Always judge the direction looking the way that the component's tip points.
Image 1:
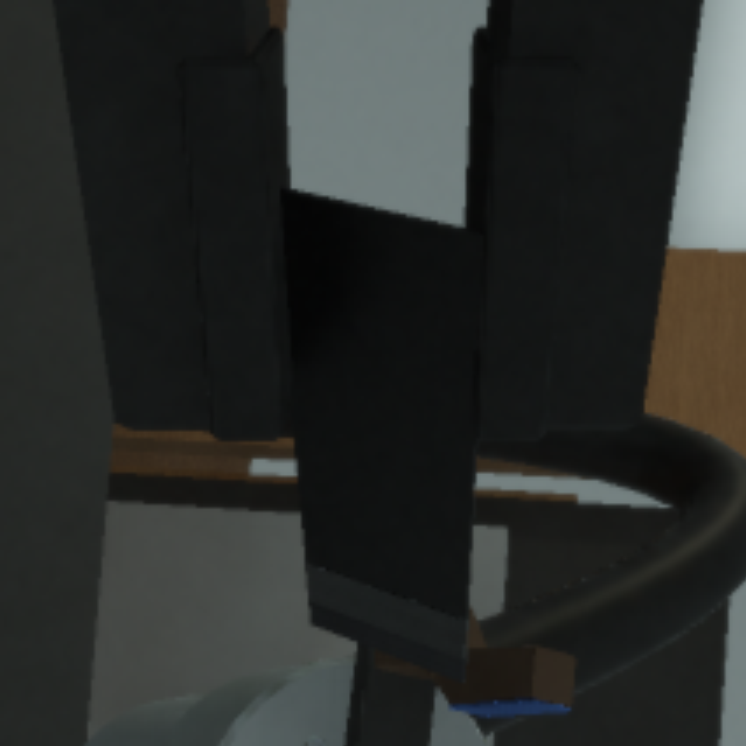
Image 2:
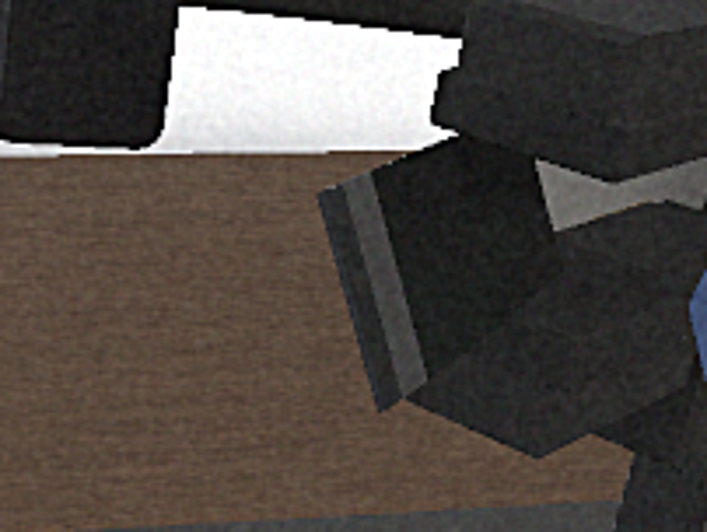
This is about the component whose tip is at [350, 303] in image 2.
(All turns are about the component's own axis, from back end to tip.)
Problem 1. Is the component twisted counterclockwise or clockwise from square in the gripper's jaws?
clockwise
